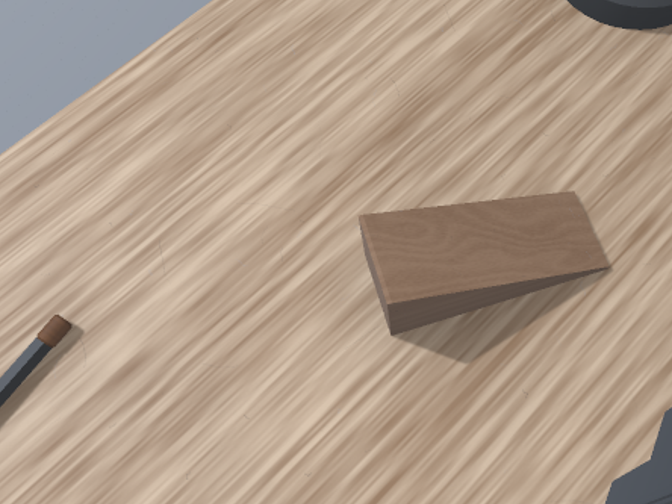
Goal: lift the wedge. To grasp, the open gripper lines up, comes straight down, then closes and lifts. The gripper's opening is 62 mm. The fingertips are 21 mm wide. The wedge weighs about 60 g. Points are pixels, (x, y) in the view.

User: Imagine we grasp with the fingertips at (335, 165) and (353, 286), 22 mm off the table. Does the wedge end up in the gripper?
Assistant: No
